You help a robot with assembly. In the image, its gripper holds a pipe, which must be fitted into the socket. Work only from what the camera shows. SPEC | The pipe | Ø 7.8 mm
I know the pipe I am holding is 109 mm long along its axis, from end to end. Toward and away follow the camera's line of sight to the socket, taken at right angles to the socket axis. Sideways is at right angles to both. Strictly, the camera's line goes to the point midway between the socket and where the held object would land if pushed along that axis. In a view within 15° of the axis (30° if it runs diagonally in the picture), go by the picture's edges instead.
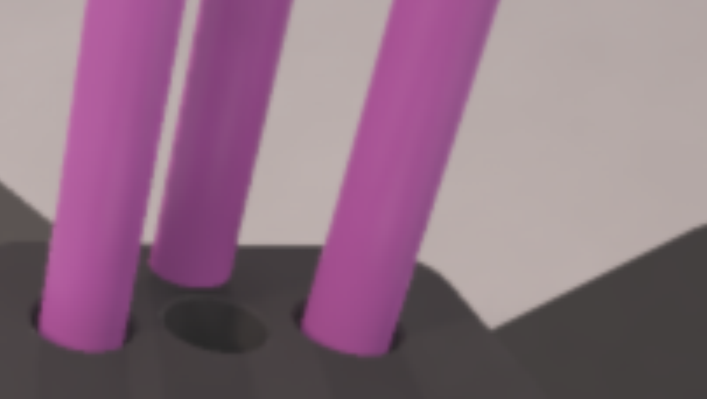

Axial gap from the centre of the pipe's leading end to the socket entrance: 1 mm
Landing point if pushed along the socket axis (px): (187, 275)
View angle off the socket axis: 60°
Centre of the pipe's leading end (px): (189, 266)
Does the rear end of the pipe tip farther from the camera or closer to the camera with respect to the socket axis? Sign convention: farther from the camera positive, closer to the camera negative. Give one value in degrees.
0
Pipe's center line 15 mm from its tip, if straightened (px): (219, 126)
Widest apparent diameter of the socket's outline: 106 px
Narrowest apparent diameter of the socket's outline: 52 px
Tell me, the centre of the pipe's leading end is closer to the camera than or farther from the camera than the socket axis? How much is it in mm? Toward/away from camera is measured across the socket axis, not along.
8 mm farther
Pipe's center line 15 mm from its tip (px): (219, 126)
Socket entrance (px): (215, 322)
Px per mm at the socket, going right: 11.1
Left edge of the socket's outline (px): (164, 311)
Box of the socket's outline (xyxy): [164, 295, 268, 350]
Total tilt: 0°
